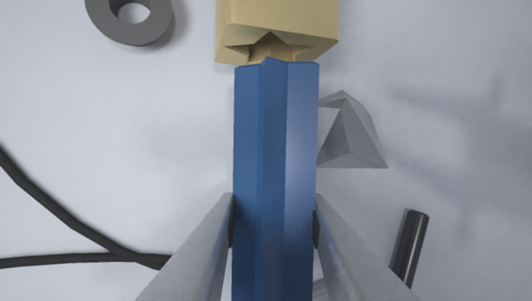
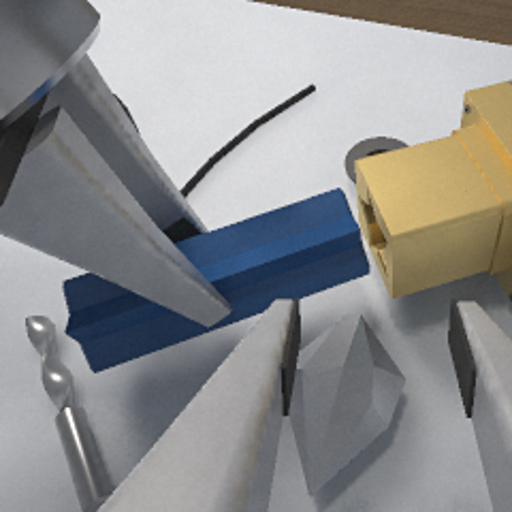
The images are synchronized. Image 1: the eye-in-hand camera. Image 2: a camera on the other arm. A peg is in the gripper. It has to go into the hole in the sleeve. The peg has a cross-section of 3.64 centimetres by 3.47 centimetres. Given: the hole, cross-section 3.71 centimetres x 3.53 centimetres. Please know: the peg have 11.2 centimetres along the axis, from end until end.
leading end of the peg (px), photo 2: (355, 229)
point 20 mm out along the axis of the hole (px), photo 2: (328, 243)
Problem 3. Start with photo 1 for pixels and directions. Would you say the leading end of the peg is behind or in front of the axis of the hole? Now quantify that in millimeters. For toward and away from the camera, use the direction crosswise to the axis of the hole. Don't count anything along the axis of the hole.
5.2 mm in front
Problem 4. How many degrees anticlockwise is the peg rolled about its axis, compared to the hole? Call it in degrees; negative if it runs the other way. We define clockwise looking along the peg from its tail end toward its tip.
16
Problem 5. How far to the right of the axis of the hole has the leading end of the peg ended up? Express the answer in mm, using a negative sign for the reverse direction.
3.7
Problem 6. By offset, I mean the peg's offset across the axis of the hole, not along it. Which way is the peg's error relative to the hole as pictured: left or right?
Right
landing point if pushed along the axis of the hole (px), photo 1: (278, 48)
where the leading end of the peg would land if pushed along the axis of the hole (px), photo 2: (374, 224)
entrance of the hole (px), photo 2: (373, 230)
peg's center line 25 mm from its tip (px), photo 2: (297, 250)
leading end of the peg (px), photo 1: (278, 66)
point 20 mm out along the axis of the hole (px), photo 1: (269, 96)
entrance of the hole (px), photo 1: (270, 52)
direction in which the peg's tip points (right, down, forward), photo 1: [0.02, -1.00, -0.06]
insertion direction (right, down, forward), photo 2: [0.95, -0.26, 0.18]
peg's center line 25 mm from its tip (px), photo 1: (277, 124)
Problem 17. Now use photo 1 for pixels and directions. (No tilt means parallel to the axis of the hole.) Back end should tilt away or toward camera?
toward
